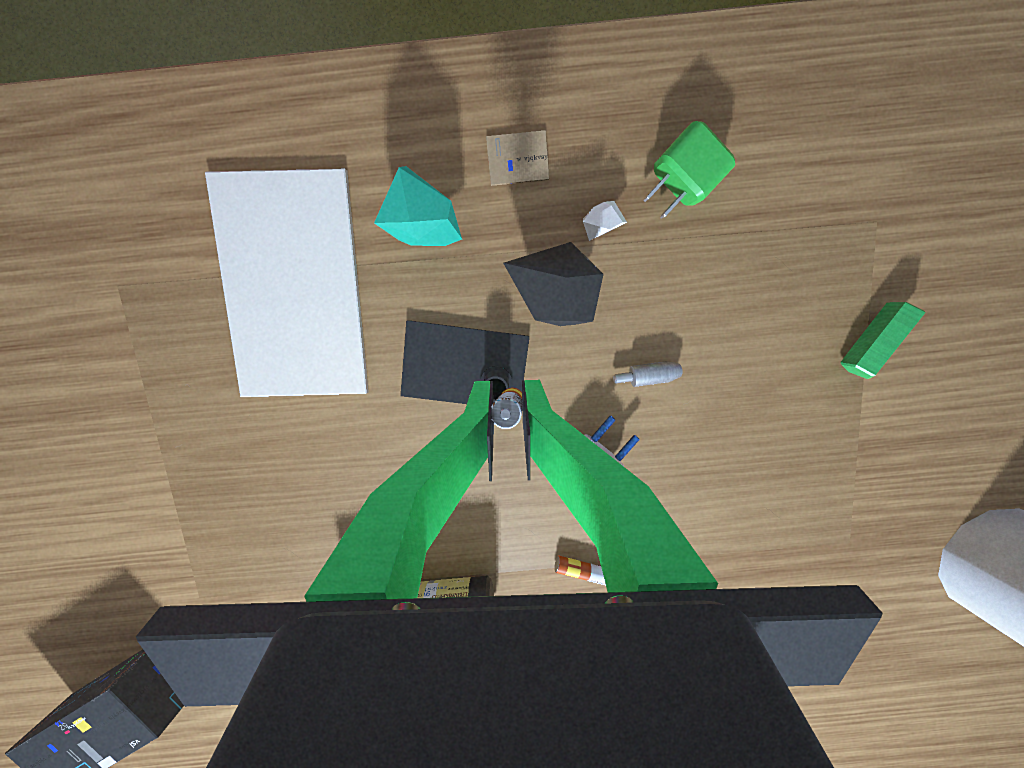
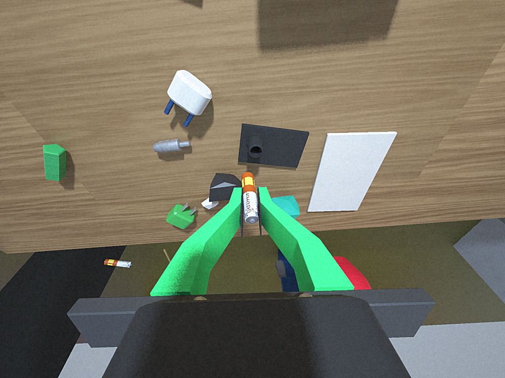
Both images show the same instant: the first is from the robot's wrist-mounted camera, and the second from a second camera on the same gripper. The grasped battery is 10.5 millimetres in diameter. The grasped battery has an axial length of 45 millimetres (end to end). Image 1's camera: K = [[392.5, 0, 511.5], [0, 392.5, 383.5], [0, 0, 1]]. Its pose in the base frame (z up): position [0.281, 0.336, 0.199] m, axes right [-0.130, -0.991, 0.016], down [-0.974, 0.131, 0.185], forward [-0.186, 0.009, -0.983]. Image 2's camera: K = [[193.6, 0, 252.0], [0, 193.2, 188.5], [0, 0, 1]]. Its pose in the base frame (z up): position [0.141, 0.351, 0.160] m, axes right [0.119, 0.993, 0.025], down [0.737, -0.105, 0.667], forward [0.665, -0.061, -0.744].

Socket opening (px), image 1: (495,389)
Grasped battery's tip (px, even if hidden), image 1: (512,399)
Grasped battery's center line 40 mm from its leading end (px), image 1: (506,411)
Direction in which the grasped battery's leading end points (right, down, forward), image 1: [0.05, -0.07, 1.00]
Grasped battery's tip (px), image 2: (247,176)
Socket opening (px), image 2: (255,151)
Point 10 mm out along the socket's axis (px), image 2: (256,157)
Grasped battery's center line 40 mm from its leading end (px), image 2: (251,215)
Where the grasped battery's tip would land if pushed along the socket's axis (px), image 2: (247,154)
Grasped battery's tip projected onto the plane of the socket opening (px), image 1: (511,384)
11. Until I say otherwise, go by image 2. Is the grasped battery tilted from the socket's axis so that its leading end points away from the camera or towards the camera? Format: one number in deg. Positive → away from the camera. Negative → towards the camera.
-7
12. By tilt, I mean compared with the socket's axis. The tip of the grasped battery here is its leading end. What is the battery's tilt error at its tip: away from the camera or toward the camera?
The tip is off by 7° toward the camera.
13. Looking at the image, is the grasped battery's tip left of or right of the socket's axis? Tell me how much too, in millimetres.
Left, 9 mm
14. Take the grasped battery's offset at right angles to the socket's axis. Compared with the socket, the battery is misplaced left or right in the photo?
Left
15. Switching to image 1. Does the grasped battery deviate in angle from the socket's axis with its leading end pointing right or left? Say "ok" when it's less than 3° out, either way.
Right
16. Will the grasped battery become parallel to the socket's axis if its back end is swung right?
Yes
